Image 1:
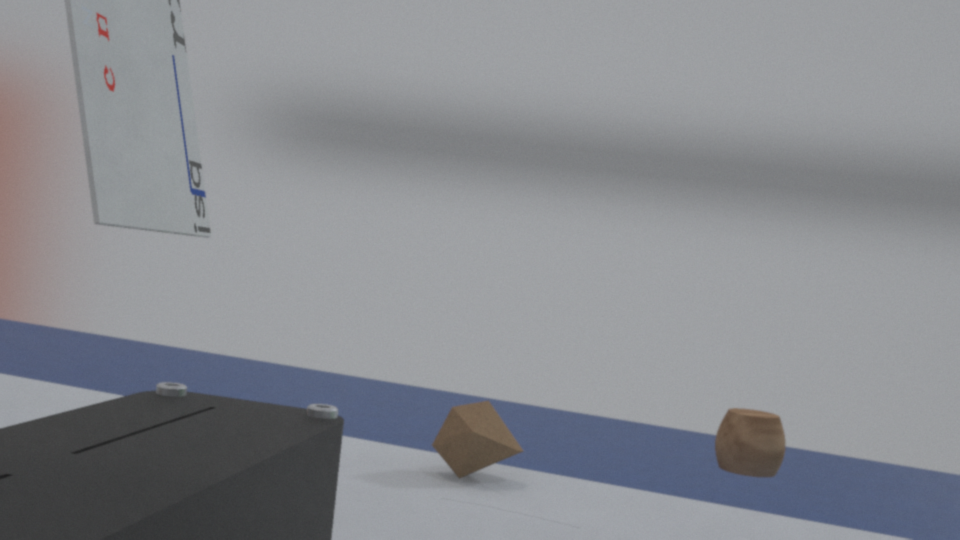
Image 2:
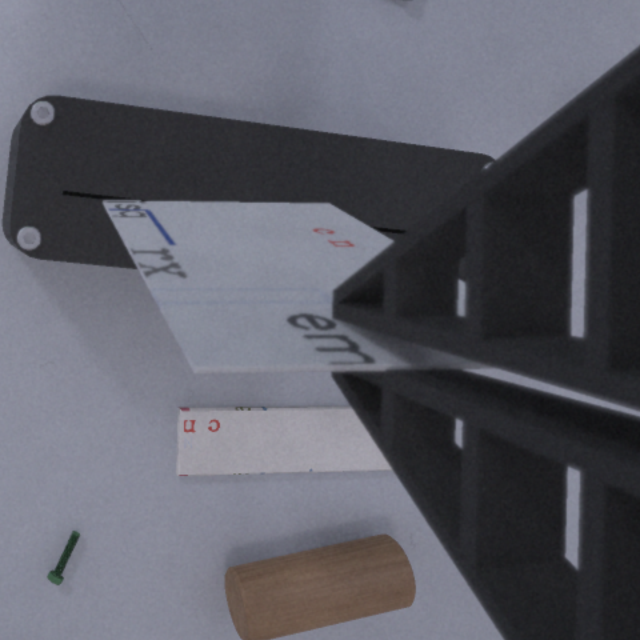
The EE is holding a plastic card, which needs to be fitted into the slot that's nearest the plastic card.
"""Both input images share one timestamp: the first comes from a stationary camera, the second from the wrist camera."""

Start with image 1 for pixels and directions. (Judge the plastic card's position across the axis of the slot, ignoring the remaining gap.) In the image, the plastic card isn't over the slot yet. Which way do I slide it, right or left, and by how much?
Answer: Right, 1.9 mm
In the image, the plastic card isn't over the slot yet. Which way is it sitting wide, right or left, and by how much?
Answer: Left, 1.9 mm
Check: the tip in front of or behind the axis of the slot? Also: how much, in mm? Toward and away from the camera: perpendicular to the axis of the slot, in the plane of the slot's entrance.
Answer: In front, 4.6 mm
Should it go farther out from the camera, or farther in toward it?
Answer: Farther out from the camera, 4.6 mm.
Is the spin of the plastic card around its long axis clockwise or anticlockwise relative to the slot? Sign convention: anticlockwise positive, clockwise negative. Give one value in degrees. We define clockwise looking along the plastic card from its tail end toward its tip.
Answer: +6
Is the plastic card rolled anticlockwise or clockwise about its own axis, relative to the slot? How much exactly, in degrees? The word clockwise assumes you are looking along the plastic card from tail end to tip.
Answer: Anticlockwise, 6°
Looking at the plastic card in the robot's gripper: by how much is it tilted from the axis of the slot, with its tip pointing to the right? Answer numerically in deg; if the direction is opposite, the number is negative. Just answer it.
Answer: +13
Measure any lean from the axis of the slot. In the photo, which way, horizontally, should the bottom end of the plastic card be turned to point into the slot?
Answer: Left
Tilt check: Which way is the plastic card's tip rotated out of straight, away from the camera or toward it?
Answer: The tip is rotated 7° toward the camera.
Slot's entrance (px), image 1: (152, 427)
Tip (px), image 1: (160, 231)
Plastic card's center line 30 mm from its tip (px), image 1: (137, 63)
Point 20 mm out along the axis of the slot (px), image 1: (163, 317)
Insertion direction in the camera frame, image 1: [-0.11, 0.99, 0.04]
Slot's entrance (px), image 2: (159, 203)
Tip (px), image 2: (218, 203)
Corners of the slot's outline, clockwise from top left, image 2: (66, 190), (248, 212), (248, 216), (66, 195)
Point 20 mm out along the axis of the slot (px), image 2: (179, 203)
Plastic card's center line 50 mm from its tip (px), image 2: (298, 274)
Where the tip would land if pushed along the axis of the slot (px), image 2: (176, 205)
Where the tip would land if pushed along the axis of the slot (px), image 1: (140, 431)
